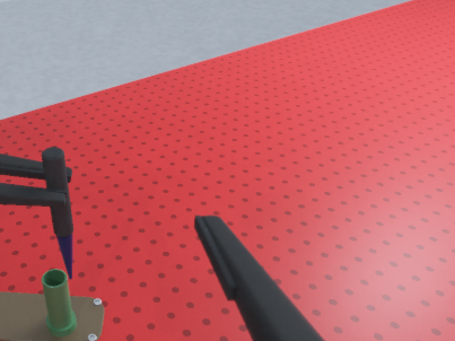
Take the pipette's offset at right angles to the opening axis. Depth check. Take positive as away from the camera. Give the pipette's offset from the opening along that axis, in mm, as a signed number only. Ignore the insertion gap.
-2.4
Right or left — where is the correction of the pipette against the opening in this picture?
Left
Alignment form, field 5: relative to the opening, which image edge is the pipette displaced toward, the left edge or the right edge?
Right edge
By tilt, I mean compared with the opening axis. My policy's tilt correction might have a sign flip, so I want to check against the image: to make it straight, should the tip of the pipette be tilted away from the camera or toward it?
The tip should be tilted toward the camera.
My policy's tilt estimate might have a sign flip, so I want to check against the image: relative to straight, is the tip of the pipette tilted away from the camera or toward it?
The tip is tilted away from the camera.
